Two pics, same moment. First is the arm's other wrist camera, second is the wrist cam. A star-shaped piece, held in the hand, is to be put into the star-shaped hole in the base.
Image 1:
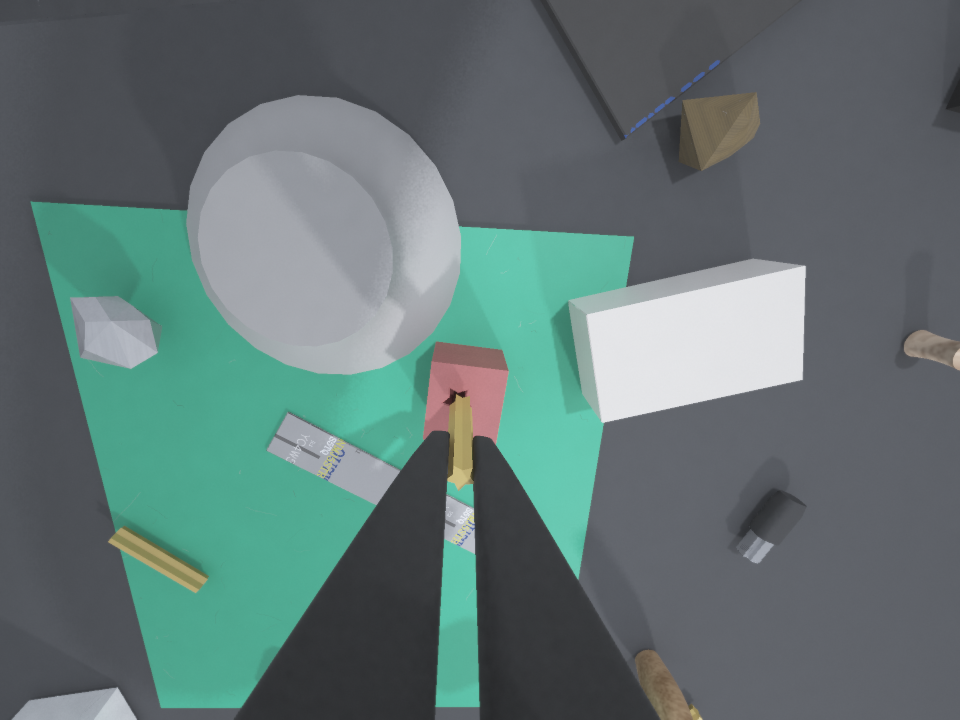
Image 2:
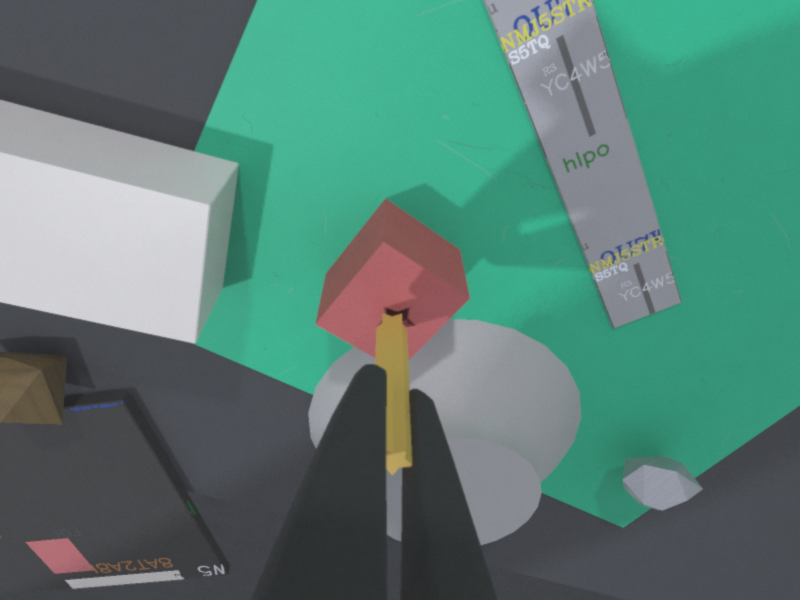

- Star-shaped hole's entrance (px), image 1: (456, 400)
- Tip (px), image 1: (461, 403)
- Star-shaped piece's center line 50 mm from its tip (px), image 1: (461, 473)
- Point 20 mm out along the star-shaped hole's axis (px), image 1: (456, 422)
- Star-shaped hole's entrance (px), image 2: (397, 321)
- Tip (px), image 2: (391, 324)
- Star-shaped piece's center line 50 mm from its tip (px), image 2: (392, 453)
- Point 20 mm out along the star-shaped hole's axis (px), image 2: (397, 364)
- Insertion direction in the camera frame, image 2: [0.00, -0.55, 0.83]
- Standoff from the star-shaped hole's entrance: 2.7 mm
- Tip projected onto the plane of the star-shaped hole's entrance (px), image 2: (391, 318)
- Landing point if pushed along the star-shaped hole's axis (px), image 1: (461, 401)
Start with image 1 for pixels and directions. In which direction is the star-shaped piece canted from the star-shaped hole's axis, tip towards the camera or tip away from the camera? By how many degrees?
Towards, 1°
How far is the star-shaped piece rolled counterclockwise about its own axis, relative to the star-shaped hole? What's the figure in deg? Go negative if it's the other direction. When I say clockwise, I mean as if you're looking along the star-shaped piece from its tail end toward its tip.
-1
